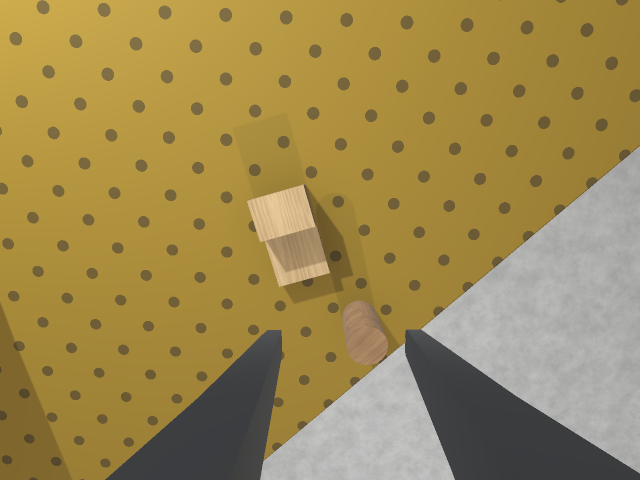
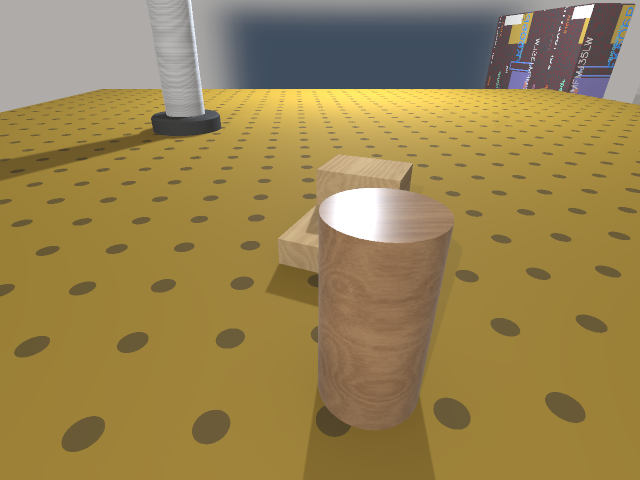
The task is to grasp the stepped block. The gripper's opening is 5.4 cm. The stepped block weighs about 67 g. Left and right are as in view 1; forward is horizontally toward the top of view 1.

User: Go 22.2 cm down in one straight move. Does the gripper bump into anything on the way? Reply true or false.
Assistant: true
